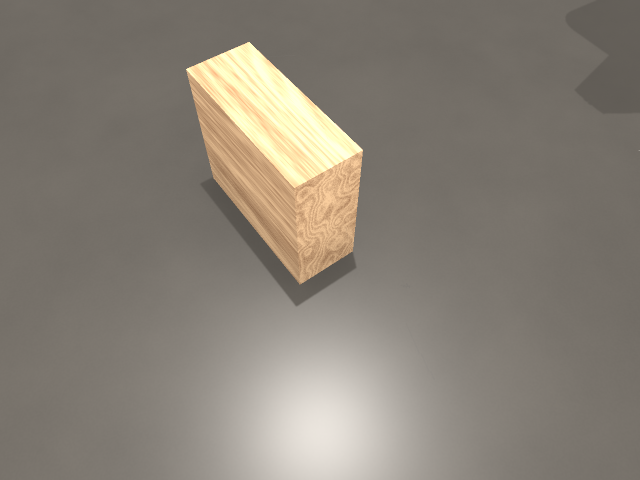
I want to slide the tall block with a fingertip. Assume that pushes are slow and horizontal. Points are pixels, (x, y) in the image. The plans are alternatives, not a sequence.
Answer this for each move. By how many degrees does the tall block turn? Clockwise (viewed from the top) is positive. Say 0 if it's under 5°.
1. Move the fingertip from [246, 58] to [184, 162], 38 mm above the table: -45
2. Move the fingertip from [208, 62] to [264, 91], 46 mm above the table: 23
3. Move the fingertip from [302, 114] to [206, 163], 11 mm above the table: -37
